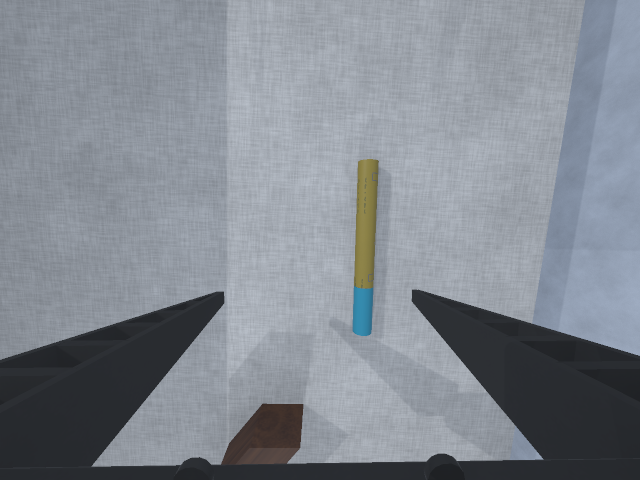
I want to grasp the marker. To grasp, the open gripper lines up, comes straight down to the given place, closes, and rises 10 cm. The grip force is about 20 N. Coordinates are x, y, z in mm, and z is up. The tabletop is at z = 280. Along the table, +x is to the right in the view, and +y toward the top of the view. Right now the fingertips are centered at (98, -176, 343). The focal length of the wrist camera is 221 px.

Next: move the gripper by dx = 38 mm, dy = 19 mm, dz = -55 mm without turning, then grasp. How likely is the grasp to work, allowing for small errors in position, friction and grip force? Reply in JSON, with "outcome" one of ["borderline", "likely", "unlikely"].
{"outcome": "likely"}
